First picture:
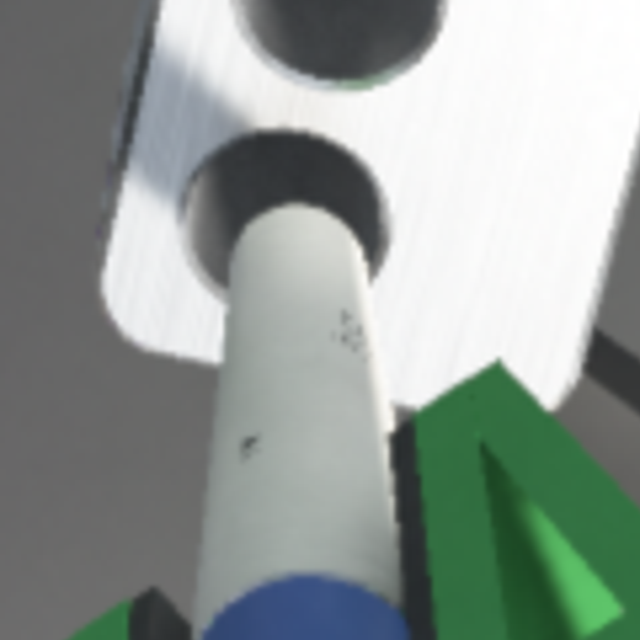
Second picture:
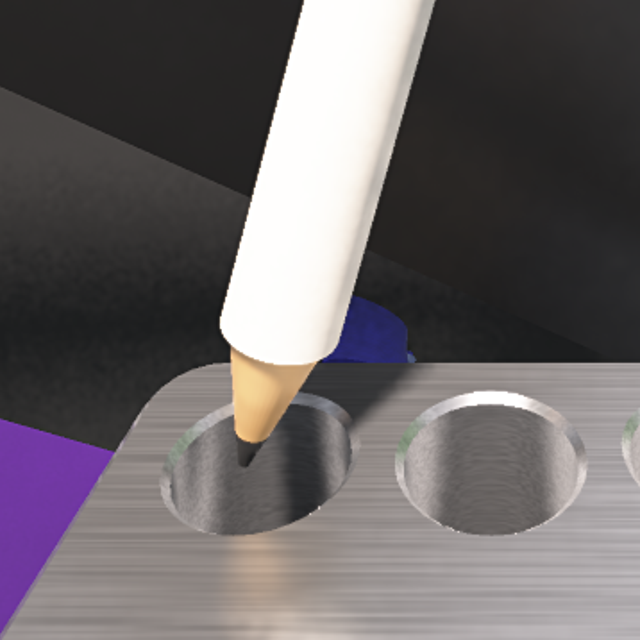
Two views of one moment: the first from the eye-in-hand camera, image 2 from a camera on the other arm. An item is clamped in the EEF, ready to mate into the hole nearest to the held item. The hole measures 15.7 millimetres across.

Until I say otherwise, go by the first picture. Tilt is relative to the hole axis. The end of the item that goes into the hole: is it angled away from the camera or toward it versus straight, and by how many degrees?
Away from the camera, 16°
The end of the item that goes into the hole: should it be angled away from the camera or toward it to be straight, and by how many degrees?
Toward the camera, 16°
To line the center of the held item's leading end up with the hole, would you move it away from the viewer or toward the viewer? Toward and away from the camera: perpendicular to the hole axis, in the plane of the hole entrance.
Toward
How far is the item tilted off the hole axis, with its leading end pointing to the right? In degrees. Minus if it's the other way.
0
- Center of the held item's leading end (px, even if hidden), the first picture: (296, 245)
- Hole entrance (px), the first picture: (284, 225)
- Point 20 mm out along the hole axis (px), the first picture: (282, 342)
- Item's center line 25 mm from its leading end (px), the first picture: (298, 301)
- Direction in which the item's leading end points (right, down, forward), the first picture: [0.12, 0.02, 0.99]
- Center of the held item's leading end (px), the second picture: (243, 463)
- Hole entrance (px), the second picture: (263, 455)
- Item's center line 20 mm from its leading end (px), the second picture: (300, 254)
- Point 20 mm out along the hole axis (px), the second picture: (252, 247)
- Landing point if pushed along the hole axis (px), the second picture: (244, 465)
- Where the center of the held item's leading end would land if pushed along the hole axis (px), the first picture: (296, 244)
